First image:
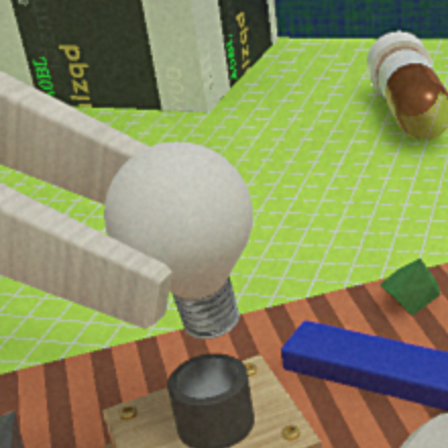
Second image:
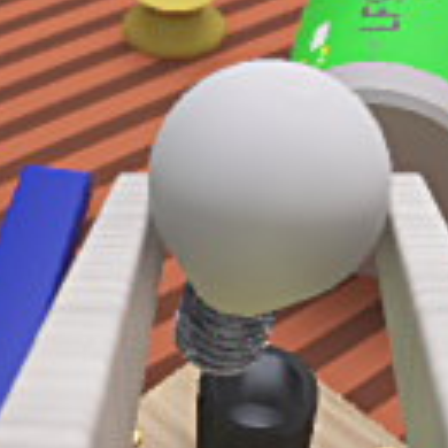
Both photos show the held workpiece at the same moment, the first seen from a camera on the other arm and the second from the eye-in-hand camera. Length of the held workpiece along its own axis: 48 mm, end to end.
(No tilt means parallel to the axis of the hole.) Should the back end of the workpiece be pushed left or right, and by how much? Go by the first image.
Right, 5°

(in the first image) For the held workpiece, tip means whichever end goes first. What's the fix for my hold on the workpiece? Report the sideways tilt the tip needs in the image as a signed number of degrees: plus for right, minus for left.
-5°

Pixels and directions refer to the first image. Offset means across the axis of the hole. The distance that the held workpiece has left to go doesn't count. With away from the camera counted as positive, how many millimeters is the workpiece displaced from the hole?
6.1 mm

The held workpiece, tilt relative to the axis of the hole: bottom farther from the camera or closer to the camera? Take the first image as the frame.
Farther

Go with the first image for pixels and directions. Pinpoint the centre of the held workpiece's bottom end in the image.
(211, 319)

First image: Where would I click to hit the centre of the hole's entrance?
(207, 377)

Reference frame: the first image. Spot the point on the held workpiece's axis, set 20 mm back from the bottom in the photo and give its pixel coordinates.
(192, 257)

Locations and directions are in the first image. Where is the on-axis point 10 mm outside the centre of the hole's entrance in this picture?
(201, 344)

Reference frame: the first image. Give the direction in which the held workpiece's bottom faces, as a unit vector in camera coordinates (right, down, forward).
[0.11, 0.74, 0.66]

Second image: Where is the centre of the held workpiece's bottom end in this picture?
(217, 341)

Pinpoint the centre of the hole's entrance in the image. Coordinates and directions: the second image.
(258, 388)

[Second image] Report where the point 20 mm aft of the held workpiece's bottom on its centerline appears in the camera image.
(247, 248)

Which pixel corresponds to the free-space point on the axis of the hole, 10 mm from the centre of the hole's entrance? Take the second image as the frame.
(263, 348)

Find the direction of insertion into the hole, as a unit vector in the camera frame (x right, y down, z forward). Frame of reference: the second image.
[-0.07, 0.76, 0.65]

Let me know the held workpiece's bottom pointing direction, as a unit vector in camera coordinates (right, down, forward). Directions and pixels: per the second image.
[-0.24, 0.74, 0.62]

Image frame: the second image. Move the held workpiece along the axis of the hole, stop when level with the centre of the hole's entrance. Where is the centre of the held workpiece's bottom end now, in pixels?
(214, 389)

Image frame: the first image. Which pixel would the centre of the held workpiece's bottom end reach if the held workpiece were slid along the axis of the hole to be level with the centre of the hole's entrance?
(218, 359)
